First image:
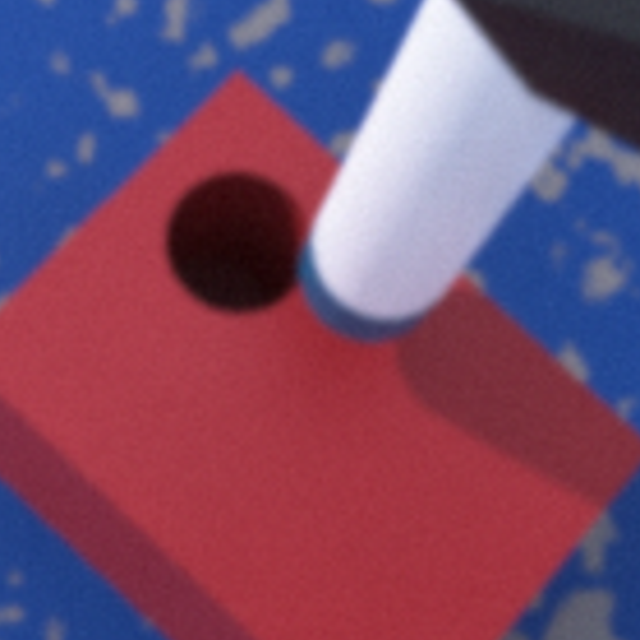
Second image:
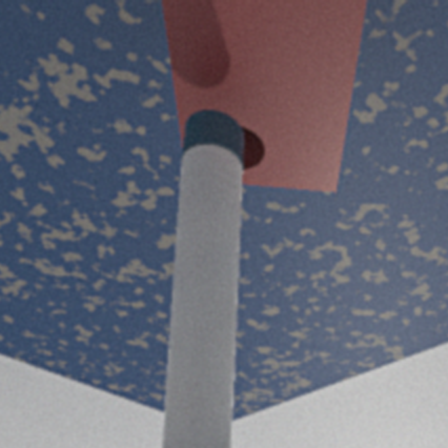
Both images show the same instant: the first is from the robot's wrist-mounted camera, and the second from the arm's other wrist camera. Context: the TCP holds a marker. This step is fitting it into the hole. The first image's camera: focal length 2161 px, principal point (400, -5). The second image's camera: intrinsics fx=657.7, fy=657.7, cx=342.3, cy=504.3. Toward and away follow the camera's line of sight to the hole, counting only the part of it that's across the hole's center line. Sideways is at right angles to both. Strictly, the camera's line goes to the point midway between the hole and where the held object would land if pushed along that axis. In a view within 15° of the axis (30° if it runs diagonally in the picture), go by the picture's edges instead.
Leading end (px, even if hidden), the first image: (367, 275)
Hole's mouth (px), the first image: (238, 241)
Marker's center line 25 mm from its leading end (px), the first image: (411, 205)
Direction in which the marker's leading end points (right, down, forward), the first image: [-0.18, 0.38, 0.91]
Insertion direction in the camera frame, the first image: [-0.18, 0.38, 0.91]
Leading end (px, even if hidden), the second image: (214, 130)
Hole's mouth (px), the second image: (236, 148)
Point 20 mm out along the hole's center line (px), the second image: (233, 211)
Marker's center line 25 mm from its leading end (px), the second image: (209, 216)
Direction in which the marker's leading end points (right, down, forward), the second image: [0.00, -0.97, 0.26]
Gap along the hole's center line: 0.0072 m
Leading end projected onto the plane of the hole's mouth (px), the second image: (215, 106)
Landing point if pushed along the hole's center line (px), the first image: (356, 293)
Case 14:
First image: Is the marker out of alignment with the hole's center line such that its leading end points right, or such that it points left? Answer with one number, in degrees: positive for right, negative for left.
0
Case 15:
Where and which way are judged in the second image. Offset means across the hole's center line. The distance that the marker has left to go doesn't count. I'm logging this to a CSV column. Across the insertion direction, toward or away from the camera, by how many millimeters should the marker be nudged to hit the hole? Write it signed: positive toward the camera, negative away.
-12.5
